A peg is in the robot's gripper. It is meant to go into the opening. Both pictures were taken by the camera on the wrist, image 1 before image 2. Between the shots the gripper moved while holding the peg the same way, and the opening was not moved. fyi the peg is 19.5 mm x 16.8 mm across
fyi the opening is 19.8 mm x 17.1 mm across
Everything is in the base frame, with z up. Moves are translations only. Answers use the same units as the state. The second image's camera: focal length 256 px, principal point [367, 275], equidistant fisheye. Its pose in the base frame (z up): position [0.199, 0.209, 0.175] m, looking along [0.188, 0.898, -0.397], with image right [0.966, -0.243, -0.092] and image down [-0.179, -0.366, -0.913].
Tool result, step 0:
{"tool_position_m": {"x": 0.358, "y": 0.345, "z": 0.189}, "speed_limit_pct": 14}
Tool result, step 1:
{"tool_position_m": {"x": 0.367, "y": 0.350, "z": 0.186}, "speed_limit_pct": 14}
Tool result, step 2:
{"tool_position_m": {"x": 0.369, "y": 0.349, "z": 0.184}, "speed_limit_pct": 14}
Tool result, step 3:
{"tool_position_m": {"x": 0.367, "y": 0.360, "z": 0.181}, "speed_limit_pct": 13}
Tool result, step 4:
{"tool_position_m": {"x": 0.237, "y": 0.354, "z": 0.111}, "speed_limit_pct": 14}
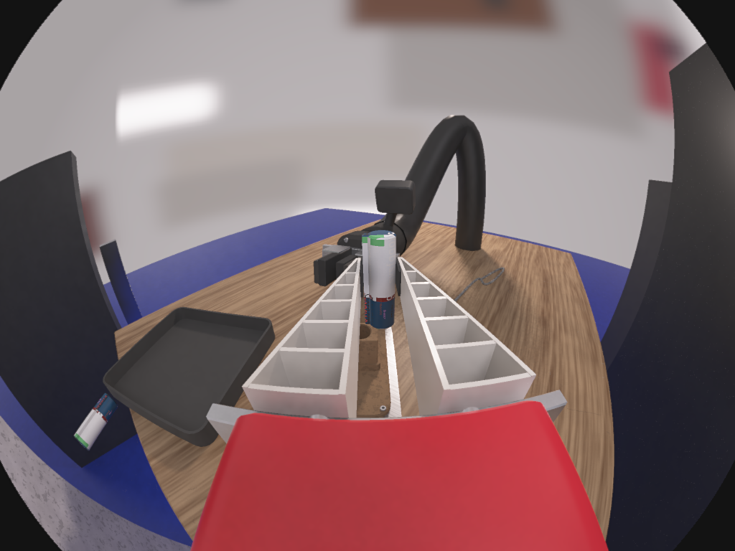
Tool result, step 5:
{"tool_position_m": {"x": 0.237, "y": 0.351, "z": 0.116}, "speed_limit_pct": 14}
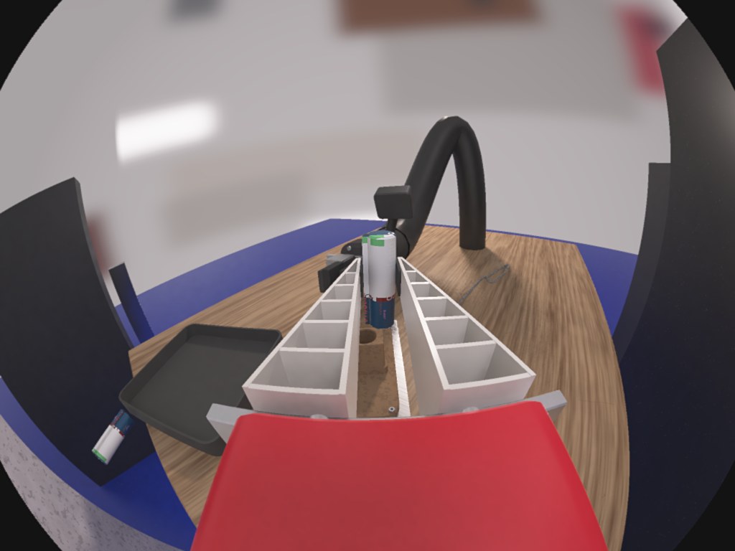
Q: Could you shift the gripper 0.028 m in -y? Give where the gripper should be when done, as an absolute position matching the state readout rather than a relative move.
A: {"x": 0.237, "y": 0.323, "z": 0.116}
